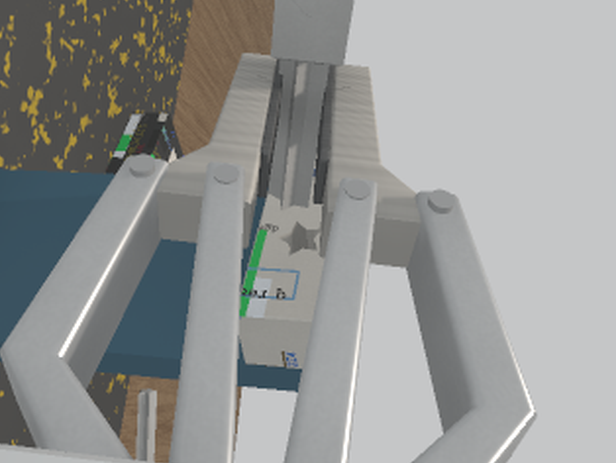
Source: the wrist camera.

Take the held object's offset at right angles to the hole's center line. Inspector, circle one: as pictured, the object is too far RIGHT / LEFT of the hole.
Left
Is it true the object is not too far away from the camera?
No
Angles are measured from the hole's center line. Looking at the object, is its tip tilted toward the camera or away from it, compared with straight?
away
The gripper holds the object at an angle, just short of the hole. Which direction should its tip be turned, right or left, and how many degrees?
Right, 10 degrees
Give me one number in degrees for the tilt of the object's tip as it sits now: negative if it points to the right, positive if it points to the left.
+10°
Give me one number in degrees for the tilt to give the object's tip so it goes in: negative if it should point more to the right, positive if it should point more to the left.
-10°
